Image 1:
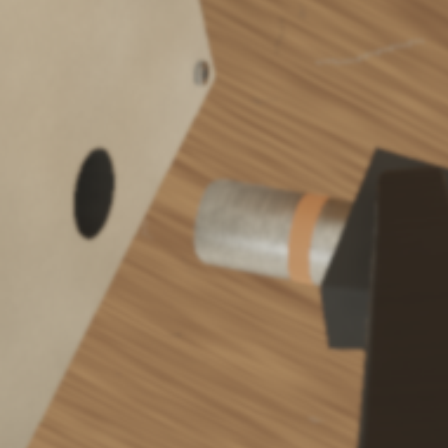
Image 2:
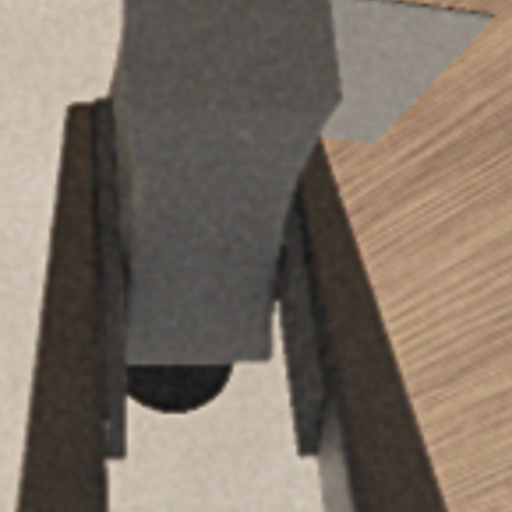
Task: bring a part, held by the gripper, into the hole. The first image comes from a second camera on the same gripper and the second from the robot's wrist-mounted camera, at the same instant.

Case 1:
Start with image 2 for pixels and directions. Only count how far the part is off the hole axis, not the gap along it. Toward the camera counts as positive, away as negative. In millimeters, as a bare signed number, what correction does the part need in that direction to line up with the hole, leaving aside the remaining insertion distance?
-1.5

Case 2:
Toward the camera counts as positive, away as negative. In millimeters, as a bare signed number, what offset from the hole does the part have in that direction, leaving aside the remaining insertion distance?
1.5

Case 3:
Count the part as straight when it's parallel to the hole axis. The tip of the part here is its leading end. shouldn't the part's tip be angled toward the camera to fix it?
yes

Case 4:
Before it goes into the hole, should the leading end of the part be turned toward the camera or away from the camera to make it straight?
toward

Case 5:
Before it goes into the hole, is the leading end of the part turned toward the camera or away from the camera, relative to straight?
away
